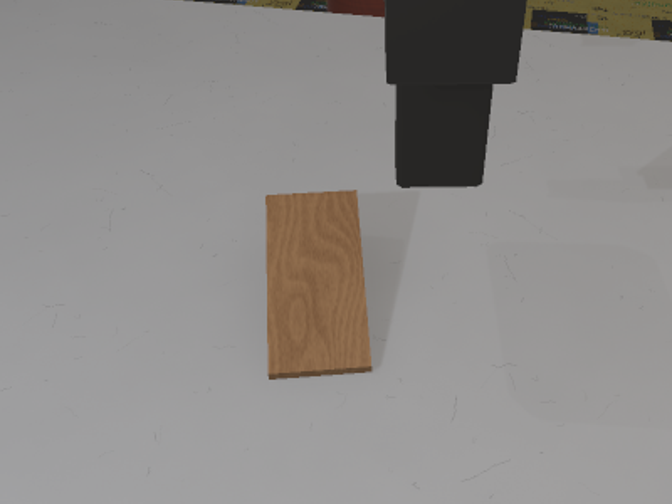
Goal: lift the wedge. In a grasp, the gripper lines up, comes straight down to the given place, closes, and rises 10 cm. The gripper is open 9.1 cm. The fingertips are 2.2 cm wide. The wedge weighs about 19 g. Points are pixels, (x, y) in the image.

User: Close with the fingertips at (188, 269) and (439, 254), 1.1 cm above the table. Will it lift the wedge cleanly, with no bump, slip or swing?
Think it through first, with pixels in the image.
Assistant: Way in: clear.
The fingers overlap it by 0.7 cm from their tips.
Width at the pads: 3.3 cm
Once gripped, the pads press on it head-on.
Weight: about 19 g
Center of mass: (316, 268), 0.0 cm horizontally from the middle of where it's gripped
The pads can hold that.
Answer: Yes.
